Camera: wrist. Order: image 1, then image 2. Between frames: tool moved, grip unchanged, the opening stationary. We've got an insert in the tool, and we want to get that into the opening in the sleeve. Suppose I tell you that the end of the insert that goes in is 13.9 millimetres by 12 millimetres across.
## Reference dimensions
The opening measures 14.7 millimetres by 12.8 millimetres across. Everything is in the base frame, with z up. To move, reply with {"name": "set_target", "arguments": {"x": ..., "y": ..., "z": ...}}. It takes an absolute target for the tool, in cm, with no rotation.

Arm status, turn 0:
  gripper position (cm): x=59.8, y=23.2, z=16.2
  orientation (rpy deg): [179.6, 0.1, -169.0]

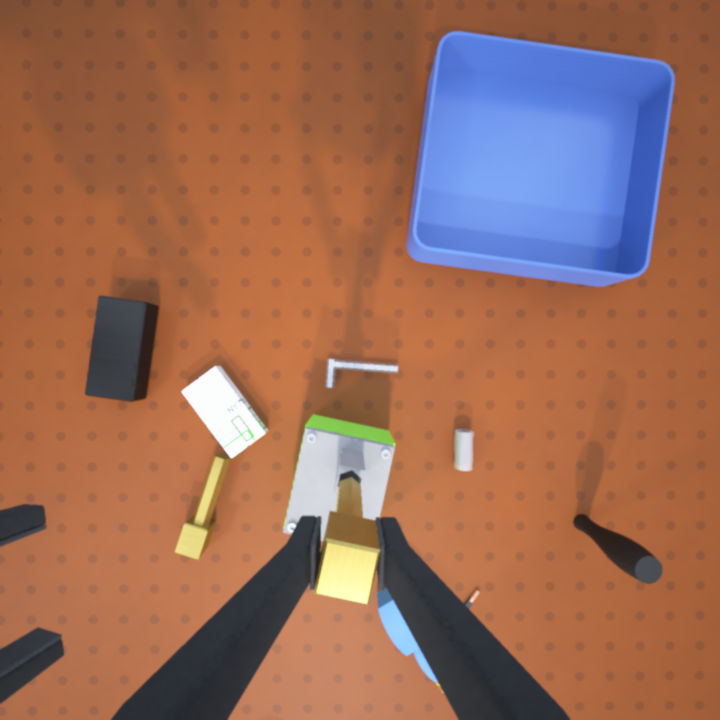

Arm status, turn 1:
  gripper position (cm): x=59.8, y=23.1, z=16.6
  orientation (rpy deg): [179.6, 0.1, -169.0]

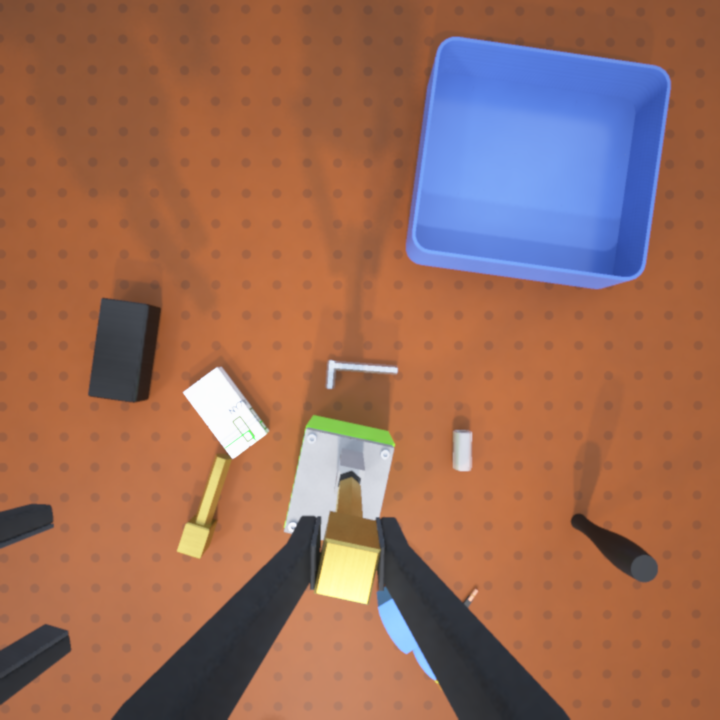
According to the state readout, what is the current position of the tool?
x=59.8, y=23.1, z=16.6
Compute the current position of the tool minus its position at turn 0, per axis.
x=0.0, y=-0.1, z=0.4
